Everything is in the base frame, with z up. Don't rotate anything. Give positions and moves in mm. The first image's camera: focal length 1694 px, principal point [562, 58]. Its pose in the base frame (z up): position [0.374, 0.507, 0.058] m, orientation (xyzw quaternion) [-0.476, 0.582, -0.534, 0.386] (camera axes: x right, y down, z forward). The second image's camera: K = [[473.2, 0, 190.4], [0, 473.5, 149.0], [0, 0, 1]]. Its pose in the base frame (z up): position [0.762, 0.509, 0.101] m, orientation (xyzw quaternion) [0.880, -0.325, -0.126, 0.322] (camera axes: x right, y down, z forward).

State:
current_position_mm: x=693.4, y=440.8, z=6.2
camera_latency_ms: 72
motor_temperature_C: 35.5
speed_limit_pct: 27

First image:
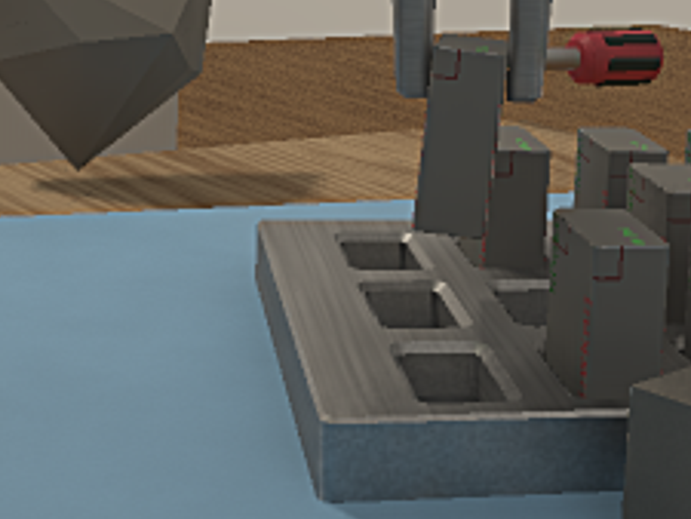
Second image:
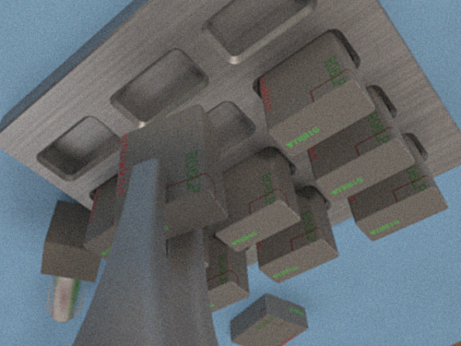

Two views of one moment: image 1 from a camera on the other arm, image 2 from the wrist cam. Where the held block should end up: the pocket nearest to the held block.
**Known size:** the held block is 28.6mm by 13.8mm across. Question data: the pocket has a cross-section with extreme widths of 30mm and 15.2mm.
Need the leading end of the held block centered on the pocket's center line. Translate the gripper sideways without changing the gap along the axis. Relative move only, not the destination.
x=0.3, y=6.9, z=0.0
